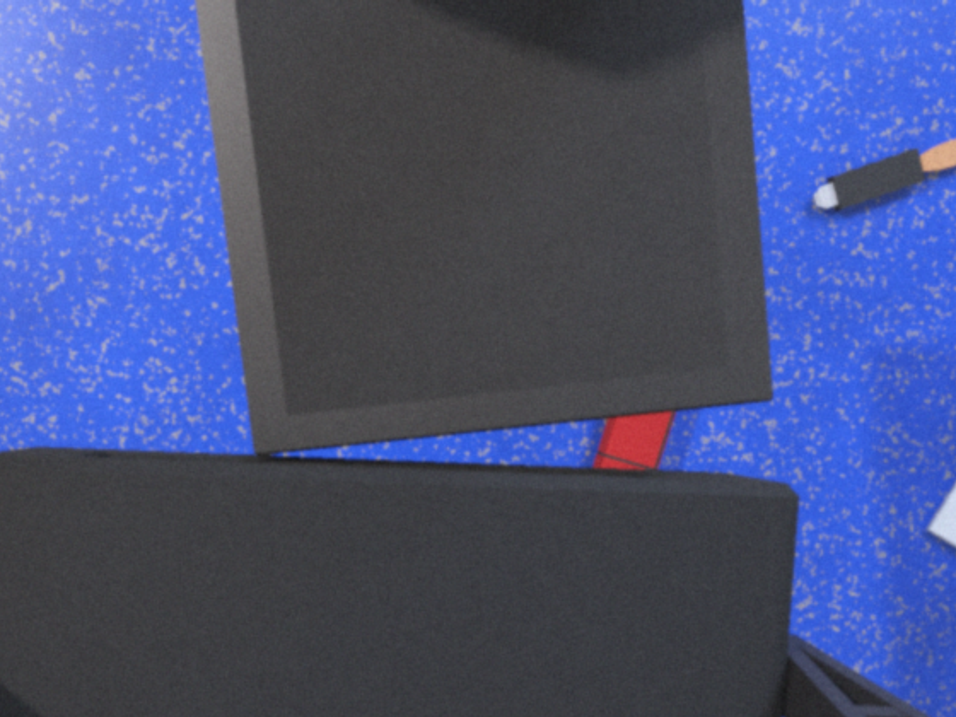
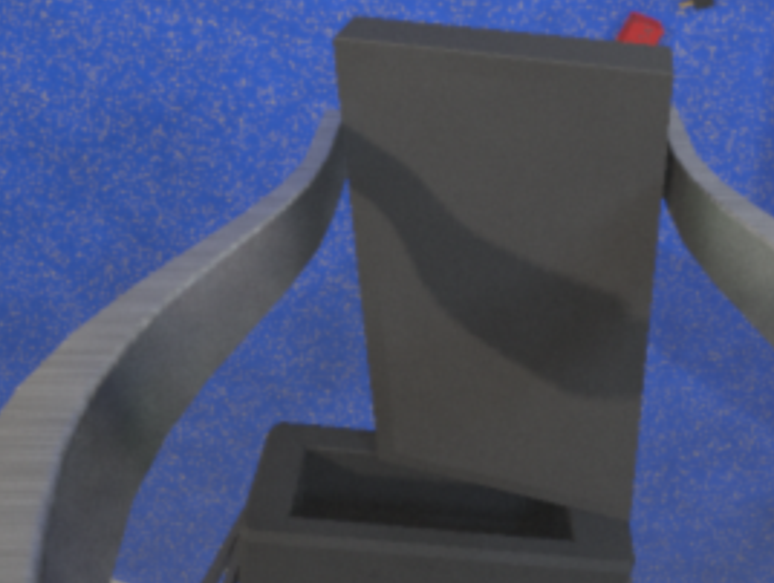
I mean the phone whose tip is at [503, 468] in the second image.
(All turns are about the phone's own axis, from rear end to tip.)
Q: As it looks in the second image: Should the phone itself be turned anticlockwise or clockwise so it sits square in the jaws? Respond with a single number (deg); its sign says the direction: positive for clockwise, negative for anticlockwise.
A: -12

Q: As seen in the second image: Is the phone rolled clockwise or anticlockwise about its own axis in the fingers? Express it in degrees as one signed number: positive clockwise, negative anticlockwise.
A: +12

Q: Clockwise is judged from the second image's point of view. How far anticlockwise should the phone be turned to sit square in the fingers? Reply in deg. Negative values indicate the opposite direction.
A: +12

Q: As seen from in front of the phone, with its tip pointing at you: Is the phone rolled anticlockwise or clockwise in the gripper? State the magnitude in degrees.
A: anticlockwise, 12°

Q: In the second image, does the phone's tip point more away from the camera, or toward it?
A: away
